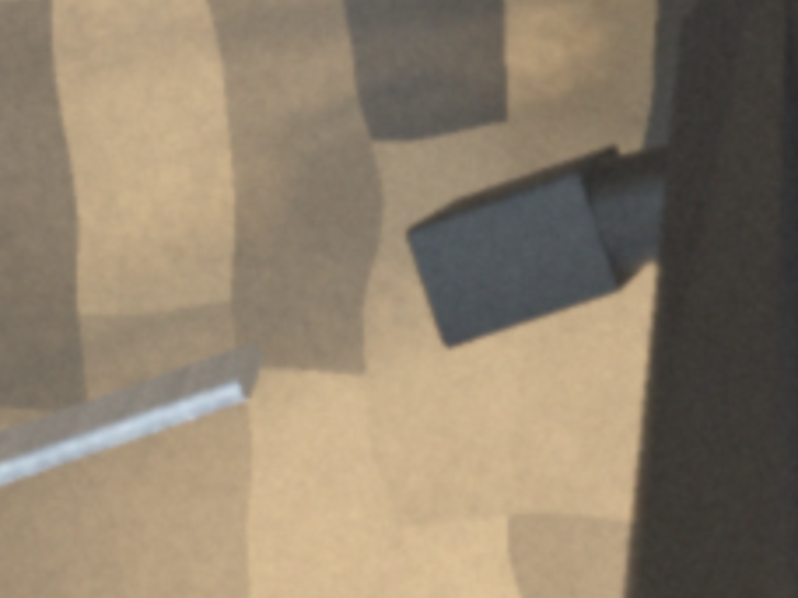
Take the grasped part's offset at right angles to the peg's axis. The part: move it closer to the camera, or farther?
Farther
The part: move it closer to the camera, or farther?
Farther
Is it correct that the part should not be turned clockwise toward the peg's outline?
Yes
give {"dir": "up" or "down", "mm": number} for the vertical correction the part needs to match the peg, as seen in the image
{"dir": "down", "mm": 2.1}
